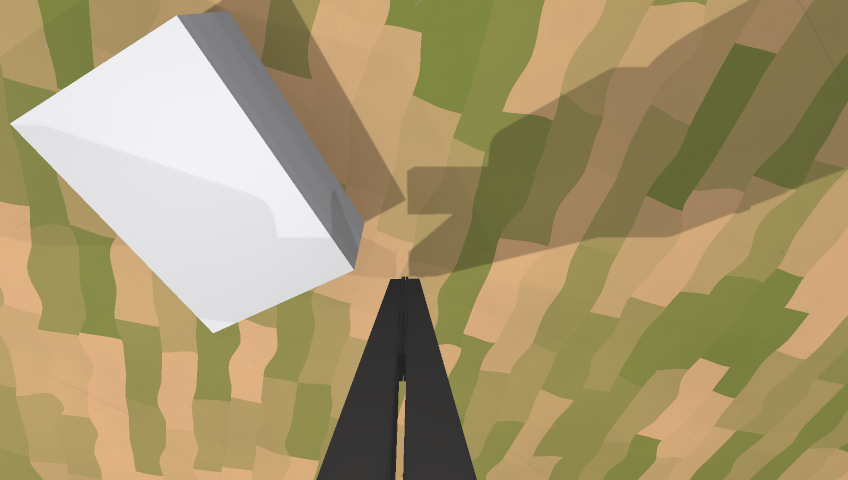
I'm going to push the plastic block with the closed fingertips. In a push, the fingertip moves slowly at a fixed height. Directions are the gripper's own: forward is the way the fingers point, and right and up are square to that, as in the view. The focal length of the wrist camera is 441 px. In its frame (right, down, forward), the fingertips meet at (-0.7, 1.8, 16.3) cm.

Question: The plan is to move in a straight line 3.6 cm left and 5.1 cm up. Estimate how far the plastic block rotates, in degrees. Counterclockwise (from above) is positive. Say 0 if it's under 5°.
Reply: 29
